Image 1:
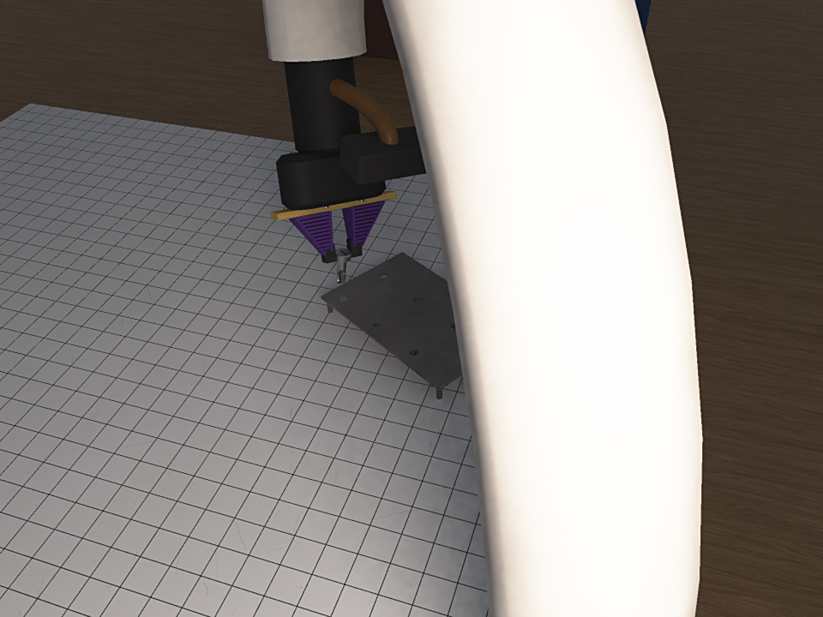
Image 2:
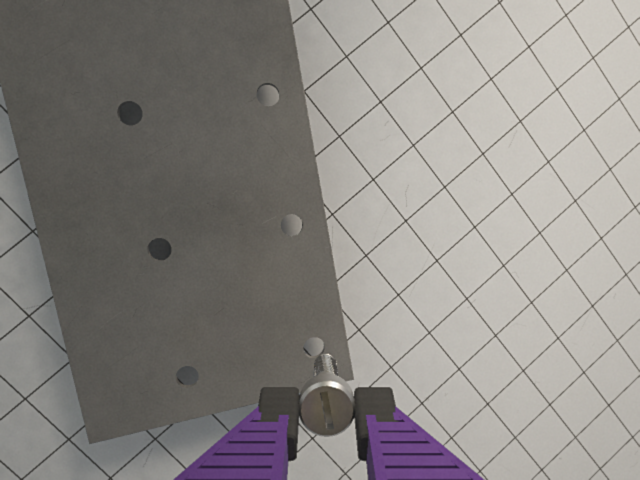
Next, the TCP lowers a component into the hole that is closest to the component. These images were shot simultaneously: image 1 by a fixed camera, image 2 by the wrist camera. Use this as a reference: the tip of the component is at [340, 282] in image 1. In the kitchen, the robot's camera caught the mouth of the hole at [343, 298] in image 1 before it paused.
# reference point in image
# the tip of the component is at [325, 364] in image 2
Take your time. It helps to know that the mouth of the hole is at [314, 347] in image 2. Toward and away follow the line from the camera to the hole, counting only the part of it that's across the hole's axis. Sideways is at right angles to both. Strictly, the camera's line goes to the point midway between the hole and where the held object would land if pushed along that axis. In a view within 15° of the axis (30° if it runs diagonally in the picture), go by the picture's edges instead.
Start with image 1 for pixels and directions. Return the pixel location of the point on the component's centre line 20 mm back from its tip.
[342, 263]

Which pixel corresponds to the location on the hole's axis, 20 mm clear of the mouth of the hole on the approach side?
[341, 281]

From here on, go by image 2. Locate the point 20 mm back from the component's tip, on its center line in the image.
[326, 390]

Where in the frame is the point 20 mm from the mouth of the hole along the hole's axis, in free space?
[322, 367]

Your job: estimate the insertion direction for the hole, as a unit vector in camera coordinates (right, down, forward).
[-0.16, -0.07, 0.98]

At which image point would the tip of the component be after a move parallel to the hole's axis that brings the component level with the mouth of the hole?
[316, 345]

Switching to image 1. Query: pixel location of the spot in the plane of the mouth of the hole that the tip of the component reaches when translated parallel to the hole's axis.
[342, 299]

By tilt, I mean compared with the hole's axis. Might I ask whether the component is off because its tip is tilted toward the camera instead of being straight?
Yes

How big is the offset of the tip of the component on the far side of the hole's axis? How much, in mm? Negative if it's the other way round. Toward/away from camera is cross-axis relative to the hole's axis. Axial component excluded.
-1

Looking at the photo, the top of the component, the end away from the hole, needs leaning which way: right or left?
left
